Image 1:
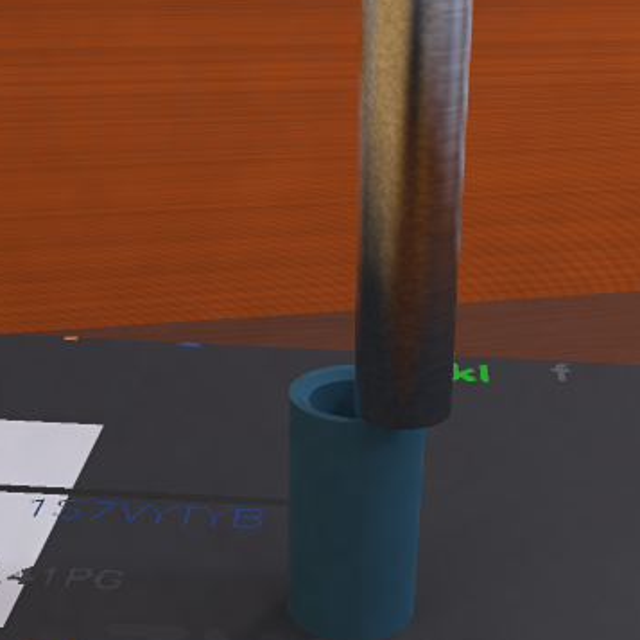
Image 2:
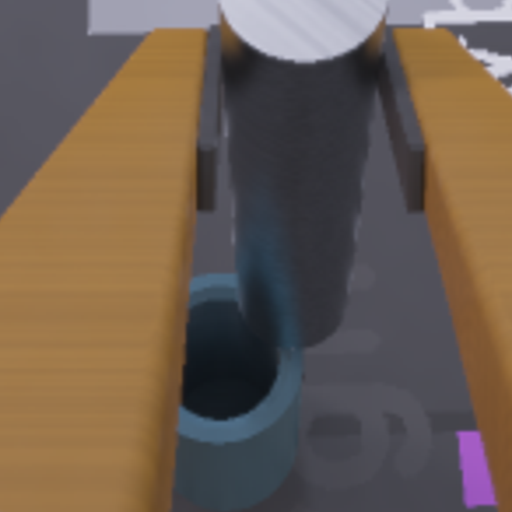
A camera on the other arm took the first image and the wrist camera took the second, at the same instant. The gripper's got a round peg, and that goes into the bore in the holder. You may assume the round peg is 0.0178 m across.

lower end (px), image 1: [402, 408]
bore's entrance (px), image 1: [358, 392]
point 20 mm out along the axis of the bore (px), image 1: [361, 293]
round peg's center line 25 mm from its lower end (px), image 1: [406, 276]
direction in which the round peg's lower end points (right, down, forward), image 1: [-0.02, 0.87, 0.48]
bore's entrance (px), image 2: [220, 355]
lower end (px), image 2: [293, 293]
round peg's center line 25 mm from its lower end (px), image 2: [295, 239]
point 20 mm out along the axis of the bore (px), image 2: [216, 314]
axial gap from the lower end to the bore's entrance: 2.9 mm
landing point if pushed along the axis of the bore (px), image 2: [292, 299]
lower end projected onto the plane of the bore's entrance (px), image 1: [401, 422]

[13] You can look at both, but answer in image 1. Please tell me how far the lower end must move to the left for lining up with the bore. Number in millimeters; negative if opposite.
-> 8.4

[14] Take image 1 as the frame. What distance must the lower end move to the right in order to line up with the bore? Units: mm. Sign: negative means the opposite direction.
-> -8.4

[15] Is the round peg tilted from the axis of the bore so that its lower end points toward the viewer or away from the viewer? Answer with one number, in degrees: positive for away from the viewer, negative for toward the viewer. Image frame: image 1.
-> 0

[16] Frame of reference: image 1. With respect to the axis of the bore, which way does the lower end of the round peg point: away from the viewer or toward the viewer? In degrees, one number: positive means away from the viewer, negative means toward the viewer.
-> 0

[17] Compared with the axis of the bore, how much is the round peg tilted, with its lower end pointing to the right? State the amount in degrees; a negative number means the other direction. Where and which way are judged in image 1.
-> 1

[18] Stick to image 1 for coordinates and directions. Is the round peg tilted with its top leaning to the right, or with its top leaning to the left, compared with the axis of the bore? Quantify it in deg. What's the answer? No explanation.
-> 1 deg left

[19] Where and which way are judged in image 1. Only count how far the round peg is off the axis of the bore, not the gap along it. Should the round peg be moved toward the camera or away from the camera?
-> away from the camera

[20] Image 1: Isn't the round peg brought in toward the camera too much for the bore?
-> Yes

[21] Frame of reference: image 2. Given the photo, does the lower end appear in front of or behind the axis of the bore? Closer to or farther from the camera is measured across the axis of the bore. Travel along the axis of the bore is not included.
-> behind

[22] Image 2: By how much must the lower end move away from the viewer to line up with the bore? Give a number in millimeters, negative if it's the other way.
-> -8.8
